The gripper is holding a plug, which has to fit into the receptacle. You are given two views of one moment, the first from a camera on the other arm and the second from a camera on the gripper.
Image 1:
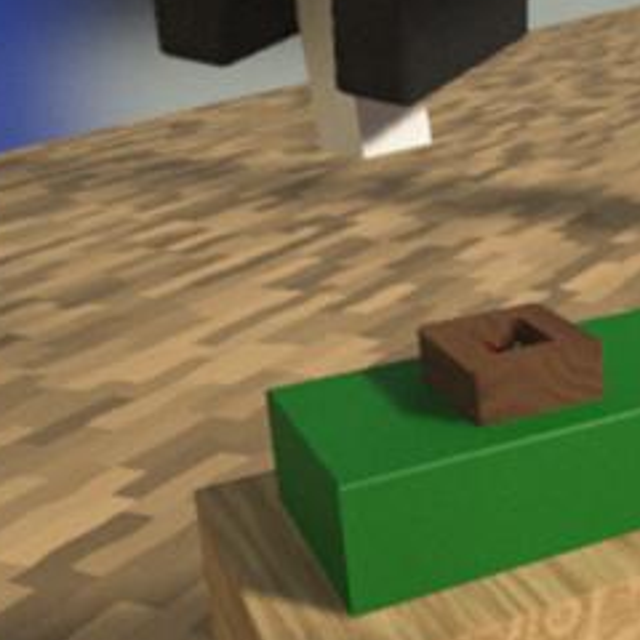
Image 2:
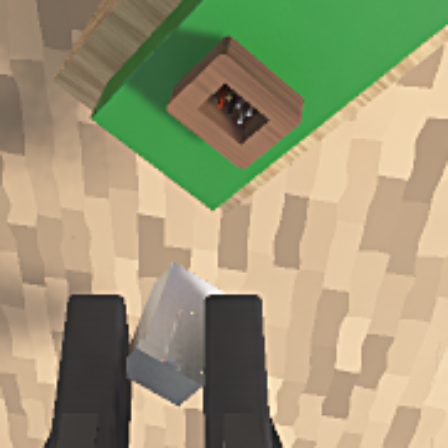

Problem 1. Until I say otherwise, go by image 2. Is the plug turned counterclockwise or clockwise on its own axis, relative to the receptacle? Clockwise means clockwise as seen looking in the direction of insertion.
counterclockwise

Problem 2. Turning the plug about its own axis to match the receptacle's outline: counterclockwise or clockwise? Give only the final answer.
clockwise

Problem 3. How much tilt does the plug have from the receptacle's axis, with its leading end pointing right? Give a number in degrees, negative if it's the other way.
4

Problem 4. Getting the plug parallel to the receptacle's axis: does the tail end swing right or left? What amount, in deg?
4° right

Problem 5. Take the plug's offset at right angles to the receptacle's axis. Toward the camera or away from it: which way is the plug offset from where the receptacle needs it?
Away

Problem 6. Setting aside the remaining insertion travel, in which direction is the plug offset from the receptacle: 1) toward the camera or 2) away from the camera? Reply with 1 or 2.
2

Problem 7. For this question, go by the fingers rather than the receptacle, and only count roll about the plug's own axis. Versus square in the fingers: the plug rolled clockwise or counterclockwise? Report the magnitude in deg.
30° clockwise

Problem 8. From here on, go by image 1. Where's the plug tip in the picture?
(375, 149)

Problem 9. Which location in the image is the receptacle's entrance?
(507, 334)

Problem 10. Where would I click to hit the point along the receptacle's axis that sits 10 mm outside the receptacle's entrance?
(500, 255)

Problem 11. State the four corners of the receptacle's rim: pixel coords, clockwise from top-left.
(459, 328), (519, 316), (556, 340), (493, 354)

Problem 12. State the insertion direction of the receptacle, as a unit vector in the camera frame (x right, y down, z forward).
[0.05, 0.97, 0.23]

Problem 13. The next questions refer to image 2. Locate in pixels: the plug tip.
(189, 287)

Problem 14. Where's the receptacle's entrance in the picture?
(233, 114)

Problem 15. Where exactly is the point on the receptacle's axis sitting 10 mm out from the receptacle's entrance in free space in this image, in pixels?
(225, 146)

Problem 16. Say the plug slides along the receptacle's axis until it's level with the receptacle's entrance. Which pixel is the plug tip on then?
(213, 192)

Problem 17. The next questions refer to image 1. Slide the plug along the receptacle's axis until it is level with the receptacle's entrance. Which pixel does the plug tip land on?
(399, 387)

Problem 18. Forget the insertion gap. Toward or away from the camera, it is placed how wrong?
Too much toward the camera

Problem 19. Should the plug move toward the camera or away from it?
away
